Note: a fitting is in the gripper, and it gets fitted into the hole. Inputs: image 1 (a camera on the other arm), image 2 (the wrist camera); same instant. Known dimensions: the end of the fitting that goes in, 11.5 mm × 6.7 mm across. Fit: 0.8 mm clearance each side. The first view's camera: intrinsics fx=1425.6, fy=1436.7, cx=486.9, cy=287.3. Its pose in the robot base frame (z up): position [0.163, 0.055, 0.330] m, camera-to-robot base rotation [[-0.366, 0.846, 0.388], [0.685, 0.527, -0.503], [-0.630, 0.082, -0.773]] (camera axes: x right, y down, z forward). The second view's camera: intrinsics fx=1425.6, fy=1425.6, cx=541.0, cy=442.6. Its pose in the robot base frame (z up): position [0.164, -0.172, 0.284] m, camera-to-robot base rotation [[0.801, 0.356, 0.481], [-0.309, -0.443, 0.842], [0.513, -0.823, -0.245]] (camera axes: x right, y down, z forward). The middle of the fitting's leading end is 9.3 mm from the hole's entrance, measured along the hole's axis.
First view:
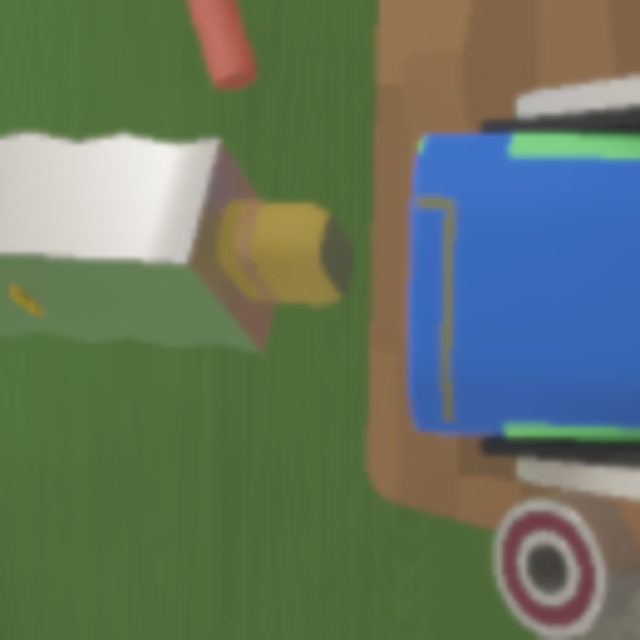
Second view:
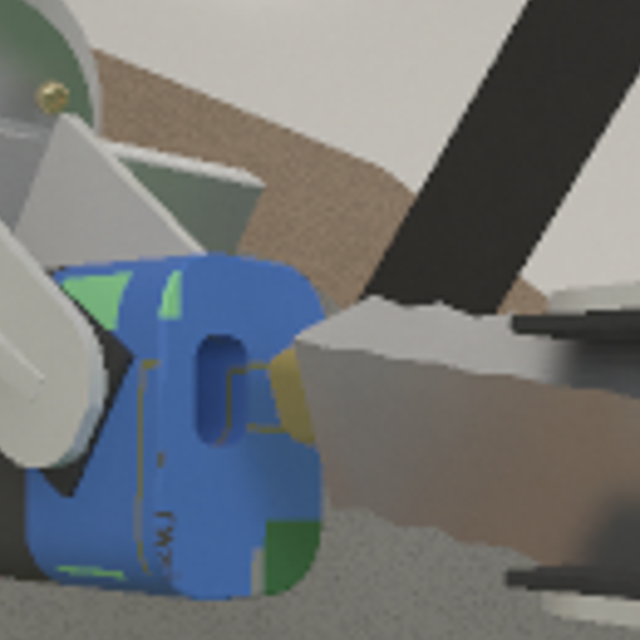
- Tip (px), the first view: (337, 256)
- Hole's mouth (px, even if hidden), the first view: (435, 236)
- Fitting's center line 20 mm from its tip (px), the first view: (144, 246)
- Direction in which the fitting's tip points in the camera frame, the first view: [0.97, 0.05, -0.24]
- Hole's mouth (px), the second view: (222, 390)
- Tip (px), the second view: (292, 389)
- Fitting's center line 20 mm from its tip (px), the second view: (422, 415)
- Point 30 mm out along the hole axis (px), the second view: (420, 388)
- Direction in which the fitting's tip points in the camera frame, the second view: [-0.79, -0.16, 0.59]
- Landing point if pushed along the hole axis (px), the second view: (235, 390)
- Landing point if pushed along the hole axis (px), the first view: (435, 258)
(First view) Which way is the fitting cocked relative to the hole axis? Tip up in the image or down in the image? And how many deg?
1.3° down
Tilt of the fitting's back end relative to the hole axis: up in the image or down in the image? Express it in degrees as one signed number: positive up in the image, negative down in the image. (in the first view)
1.3
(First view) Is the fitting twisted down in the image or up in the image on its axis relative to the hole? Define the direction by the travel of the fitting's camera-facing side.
Up
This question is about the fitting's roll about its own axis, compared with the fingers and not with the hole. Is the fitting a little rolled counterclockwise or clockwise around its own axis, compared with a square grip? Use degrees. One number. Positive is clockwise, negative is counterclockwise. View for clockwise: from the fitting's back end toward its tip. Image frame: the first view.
-26.3
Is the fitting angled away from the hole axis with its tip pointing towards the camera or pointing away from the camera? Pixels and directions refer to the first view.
Towards
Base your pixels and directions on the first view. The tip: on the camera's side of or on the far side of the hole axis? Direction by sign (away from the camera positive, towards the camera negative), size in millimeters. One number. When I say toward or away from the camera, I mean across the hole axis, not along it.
-0.1
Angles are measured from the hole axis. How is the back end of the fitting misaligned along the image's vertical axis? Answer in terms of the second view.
Tilted down
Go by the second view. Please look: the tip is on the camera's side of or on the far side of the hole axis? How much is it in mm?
2.1 mm to the far side
